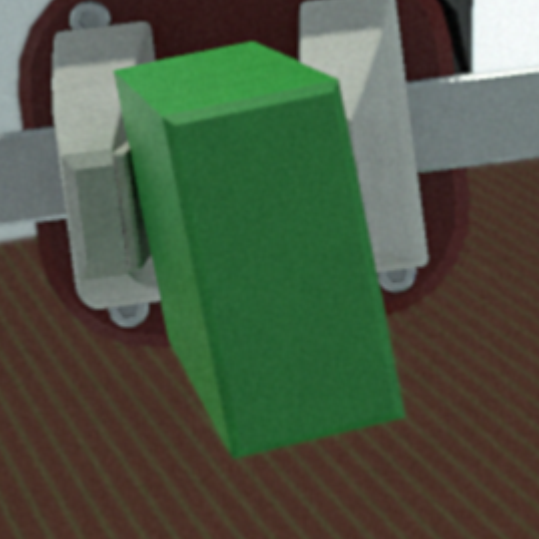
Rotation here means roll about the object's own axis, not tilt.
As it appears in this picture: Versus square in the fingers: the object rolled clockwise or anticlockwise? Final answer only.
Anticlockwise

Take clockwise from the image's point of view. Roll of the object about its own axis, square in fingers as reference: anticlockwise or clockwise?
Anticlockwise

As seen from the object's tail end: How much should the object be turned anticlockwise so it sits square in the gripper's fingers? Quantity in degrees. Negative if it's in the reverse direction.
+4

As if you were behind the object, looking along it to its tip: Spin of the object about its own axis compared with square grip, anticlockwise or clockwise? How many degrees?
4° clockwise
